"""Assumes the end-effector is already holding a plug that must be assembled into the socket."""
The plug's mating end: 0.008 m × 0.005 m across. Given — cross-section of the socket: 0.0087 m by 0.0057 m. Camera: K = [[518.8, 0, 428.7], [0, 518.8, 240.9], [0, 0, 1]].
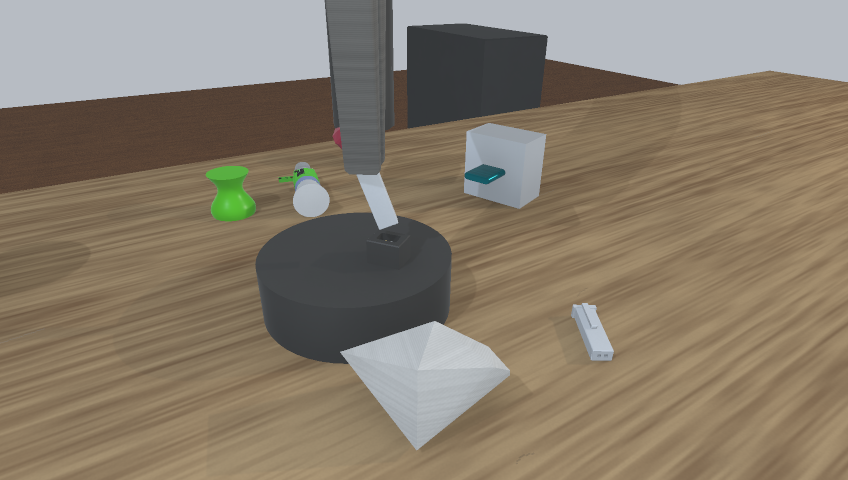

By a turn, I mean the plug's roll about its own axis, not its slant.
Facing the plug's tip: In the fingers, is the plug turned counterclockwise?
no

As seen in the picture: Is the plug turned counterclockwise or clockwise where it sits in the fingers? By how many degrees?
counterclockwise, 12°
